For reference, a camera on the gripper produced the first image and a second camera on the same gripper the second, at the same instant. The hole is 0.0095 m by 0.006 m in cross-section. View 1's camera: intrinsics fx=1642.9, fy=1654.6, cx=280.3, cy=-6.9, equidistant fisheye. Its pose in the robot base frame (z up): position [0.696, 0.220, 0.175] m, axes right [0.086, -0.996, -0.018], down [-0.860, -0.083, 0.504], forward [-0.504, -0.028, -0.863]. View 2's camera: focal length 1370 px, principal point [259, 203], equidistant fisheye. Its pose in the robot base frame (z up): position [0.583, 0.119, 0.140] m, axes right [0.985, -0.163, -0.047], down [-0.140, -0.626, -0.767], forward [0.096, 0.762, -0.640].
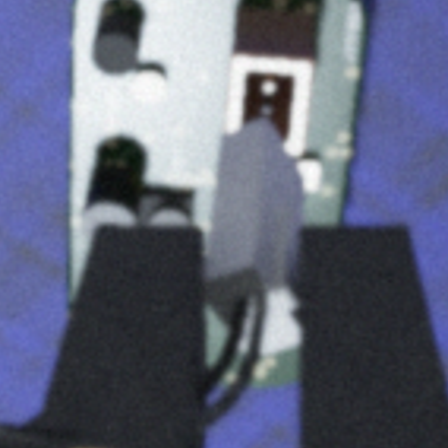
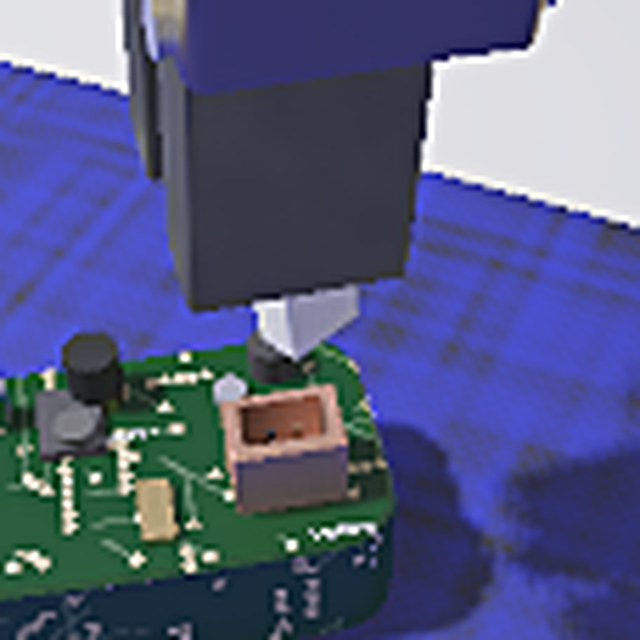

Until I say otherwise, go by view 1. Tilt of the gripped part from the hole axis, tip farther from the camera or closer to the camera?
Closer
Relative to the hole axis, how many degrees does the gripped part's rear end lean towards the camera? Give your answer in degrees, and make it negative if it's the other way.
-4
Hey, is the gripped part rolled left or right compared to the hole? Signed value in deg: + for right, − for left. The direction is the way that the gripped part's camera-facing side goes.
-32
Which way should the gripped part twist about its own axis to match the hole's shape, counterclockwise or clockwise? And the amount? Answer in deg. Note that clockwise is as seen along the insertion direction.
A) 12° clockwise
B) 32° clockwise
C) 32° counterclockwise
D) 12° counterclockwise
B
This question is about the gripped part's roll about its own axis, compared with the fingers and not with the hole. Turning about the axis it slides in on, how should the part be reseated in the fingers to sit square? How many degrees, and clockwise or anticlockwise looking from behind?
27 degrees clockwise
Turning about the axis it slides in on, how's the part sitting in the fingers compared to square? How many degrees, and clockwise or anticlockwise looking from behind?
27 degrees anticlockwise
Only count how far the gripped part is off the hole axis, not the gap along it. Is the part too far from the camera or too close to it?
Too close to the camera, by 3.3 mm.
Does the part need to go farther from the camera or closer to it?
Farther from the camera, by 3.3 mm.
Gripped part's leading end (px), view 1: [263, 156]
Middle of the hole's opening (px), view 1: [267, 107]
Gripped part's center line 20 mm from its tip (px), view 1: [251, 297]
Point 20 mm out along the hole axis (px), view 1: [262, 222]
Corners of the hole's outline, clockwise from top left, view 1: [243, 67], [299, 72], [291, 145], [236, 140]
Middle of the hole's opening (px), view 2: [283, 420]
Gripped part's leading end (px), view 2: [310, 325]
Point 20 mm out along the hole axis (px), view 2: [276, 286]
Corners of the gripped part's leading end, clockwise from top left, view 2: [259, 336], [323, 290], [360, 314], [295, 362]
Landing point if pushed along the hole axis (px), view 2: [312, 413]
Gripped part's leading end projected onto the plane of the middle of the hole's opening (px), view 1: [266, 81]
